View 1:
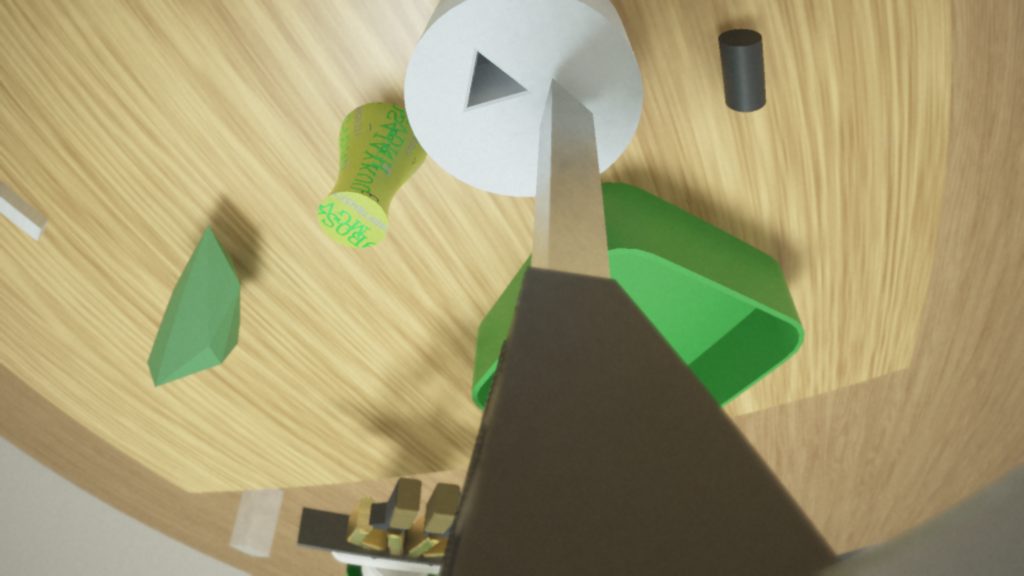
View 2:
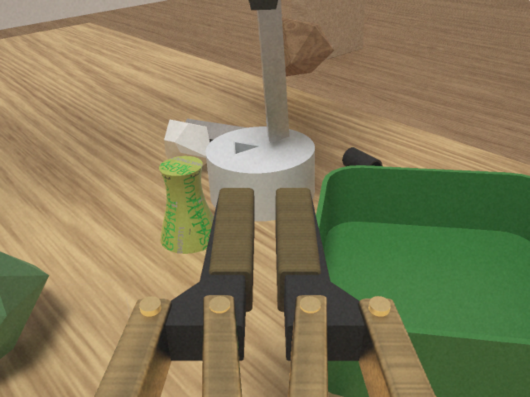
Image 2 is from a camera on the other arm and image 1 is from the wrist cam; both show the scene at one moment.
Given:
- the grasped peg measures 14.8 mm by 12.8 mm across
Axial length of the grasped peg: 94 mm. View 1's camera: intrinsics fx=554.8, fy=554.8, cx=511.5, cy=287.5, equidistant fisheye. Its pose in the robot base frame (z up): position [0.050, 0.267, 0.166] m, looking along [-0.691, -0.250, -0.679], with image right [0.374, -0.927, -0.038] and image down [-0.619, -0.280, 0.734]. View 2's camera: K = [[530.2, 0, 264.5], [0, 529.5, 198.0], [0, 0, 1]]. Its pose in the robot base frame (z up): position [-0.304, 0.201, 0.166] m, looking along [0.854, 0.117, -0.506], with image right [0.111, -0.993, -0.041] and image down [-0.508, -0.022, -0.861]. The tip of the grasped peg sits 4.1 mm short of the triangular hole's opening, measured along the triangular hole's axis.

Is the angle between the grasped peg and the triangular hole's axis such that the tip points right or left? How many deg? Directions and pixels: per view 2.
Right, 2°

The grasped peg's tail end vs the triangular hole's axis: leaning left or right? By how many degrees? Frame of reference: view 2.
Left, 2°

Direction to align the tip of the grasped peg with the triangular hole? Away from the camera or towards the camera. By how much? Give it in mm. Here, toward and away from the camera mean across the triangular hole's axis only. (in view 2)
Towards, 0.7 mm

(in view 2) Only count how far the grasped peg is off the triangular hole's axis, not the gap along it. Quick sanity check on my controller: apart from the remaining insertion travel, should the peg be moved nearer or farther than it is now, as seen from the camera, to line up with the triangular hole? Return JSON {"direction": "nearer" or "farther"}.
{"direction": "nearer"}

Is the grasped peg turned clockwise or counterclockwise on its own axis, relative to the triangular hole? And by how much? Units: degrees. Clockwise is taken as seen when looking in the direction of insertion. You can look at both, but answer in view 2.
0°

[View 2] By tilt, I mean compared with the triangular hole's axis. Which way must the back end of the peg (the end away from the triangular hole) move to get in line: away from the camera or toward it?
Toward it

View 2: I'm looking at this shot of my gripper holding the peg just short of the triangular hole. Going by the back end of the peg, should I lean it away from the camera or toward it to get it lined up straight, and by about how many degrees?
Toward the camera, 2°

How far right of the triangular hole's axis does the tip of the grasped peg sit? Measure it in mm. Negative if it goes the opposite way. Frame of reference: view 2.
19.4
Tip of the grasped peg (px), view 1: (561, 106)
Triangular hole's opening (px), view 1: (490, 84)
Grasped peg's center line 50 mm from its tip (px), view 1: (562, 220)
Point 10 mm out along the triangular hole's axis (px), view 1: (487, 101)
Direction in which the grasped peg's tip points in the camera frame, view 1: [0.07, -0.70, 0.71]
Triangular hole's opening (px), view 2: (243, 146)
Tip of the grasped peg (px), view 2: (275, 138)
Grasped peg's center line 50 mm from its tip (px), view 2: (269, 54)
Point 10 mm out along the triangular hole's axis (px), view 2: (242, 131)
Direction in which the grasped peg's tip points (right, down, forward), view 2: [0.08, 0.88, 0.47]
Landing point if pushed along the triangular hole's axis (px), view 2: (275, 144)
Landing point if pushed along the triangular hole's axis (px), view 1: (561, 99)
